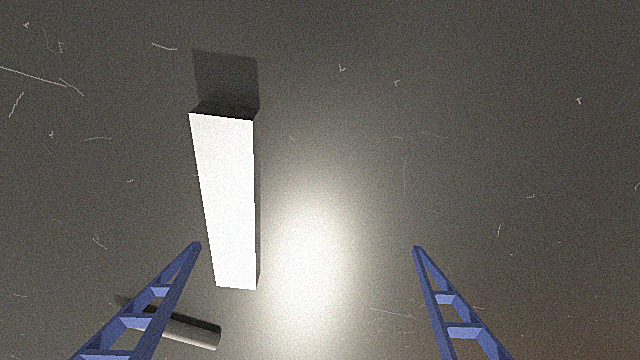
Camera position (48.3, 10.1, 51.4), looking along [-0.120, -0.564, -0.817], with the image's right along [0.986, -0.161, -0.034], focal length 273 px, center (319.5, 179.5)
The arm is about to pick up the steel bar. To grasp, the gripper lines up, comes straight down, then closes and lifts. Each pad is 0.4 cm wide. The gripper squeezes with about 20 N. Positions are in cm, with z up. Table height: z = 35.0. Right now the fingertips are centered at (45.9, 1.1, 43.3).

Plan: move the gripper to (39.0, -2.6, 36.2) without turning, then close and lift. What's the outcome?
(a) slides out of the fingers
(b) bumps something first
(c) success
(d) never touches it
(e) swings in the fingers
c
